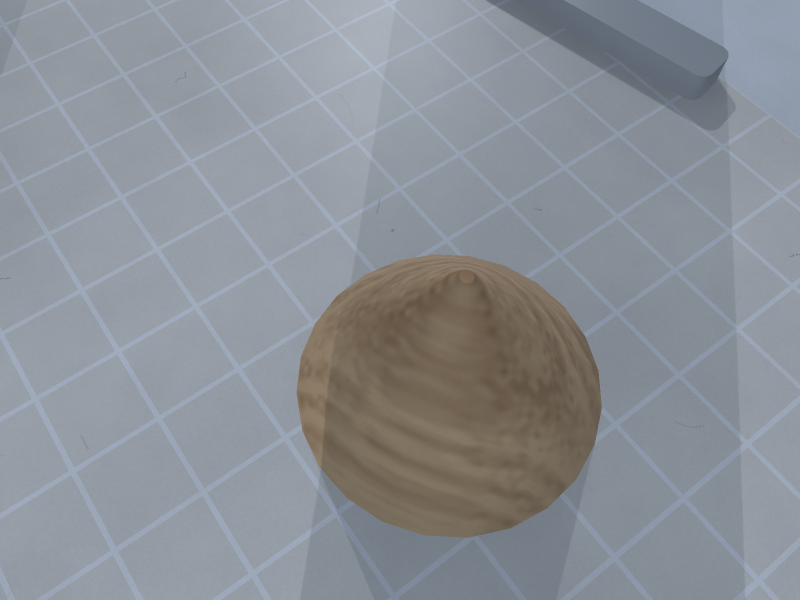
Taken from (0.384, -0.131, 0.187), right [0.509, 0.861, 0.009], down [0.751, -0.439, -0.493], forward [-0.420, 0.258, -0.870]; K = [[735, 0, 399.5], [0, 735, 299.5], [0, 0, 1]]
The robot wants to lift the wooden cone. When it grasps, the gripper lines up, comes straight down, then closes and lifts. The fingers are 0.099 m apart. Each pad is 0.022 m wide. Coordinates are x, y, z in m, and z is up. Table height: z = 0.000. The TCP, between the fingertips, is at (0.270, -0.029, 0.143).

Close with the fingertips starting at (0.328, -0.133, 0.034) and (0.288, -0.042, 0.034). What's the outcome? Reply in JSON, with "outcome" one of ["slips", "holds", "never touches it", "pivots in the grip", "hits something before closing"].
{"outcome": "slips"}
